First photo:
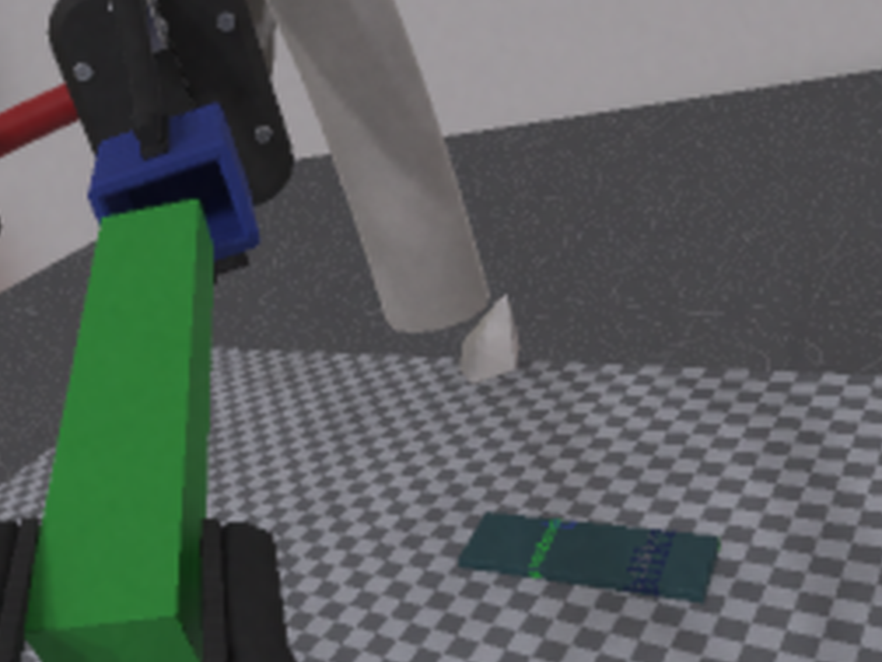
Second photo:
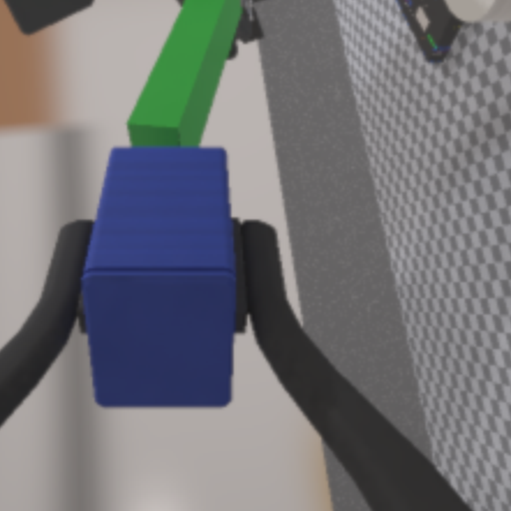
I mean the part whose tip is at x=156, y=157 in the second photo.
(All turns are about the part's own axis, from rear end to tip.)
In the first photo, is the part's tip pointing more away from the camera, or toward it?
Away
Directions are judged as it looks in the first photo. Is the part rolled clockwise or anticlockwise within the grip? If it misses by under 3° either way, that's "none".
Anticlockwise
